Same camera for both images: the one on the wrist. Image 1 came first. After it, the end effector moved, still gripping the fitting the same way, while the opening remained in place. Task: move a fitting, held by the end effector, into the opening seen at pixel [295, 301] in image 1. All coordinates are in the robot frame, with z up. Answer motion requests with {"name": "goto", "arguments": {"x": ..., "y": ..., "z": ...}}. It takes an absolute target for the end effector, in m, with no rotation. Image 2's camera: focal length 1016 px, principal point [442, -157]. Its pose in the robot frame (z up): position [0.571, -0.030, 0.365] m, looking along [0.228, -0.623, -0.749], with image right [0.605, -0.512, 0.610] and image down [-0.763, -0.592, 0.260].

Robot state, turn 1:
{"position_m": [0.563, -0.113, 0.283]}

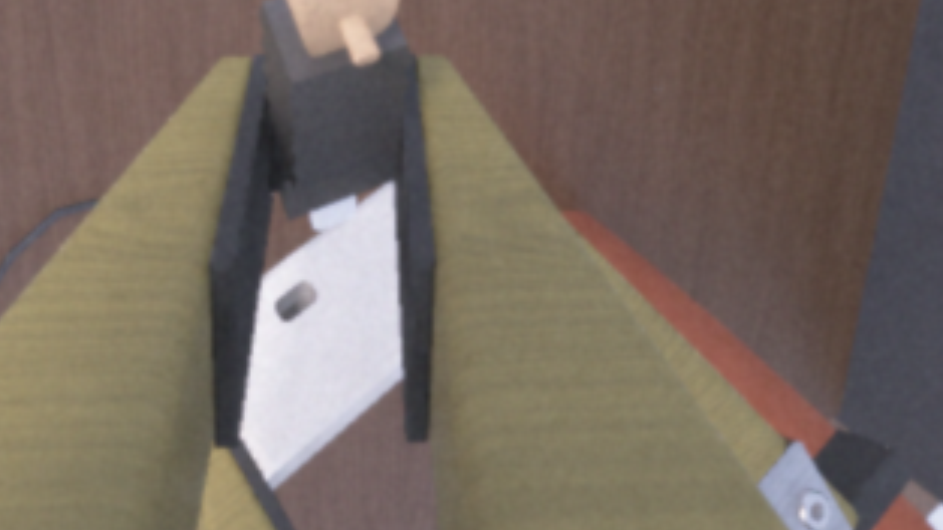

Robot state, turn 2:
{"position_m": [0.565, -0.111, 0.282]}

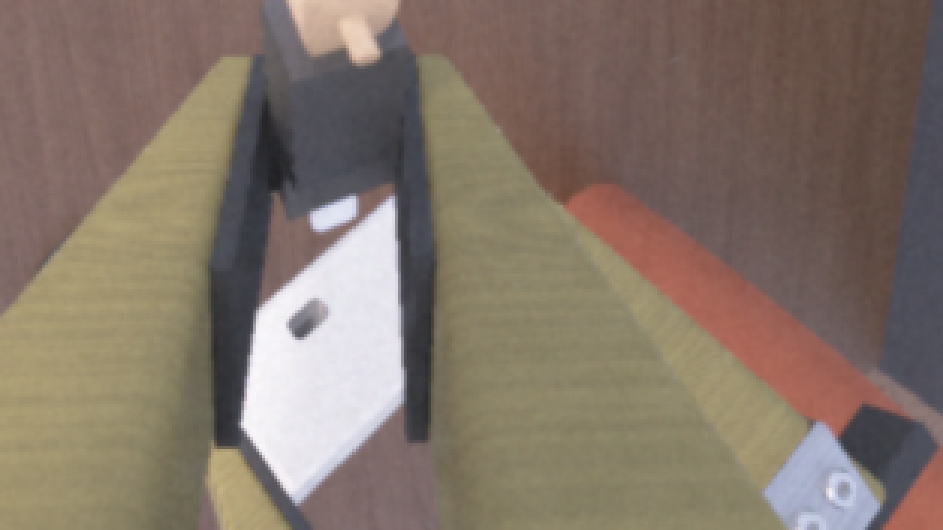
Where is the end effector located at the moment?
[0.565, -0.111, 0.282]

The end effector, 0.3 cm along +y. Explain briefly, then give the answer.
Now at [0.565, -0.111, 0.282]
Move by [0.000, 0.003, 0.000]
x: 0.565 + 0.000 = 0.565
y: -0.111 + 0.003 = -0.108
z: 0.282 + 0.000 = 0.282
Answer: {"name": "goto", "arguments": {"x": 0.565, "y": -0.108, "z": 0.282}}

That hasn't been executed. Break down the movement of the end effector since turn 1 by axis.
[0.002, 0.002, -0.001]
